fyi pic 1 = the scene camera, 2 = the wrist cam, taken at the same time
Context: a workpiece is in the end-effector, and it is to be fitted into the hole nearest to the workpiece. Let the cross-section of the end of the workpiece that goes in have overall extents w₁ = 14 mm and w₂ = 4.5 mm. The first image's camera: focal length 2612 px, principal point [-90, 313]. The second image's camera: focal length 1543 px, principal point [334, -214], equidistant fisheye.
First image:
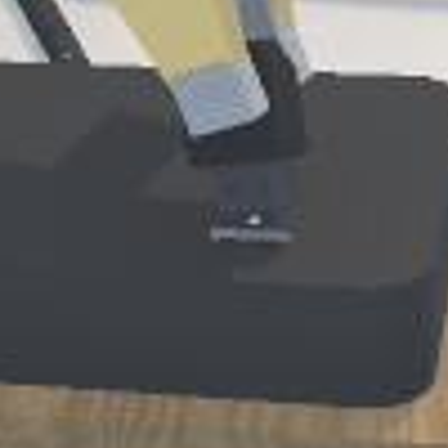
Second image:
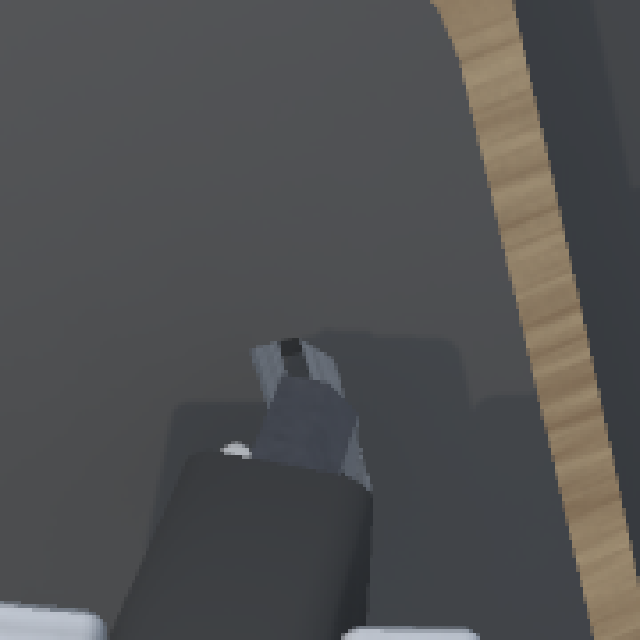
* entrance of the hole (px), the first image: [250, 237]
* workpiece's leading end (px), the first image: [256, 211]
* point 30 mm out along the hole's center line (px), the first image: [244, 86]
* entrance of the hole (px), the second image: [316, 435]
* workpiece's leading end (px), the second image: [319, 461]
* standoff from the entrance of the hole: 5.2 mm
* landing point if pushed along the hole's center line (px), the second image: [308, 420]
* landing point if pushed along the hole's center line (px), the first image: [257, 237]
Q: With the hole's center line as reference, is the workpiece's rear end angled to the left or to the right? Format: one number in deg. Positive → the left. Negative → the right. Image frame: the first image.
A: 6.2
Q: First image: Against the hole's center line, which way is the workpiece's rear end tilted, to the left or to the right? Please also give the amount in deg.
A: 6.2° left
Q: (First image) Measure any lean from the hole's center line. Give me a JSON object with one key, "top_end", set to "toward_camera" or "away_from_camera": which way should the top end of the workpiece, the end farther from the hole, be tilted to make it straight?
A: {"top_end": "toward_camera"}
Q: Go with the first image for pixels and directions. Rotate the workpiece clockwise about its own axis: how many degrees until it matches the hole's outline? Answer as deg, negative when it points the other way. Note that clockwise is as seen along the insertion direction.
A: -16.0
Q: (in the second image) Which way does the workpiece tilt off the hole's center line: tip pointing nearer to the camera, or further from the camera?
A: nearer
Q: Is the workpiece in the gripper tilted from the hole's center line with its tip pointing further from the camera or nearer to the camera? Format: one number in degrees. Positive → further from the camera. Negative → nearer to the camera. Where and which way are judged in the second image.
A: -12.0
